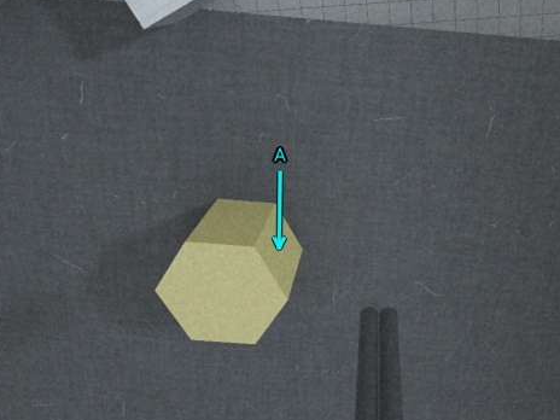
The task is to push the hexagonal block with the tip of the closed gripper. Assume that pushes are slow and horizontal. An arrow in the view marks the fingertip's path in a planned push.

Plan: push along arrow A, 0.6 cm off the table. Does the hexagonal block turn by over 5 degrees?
Yes
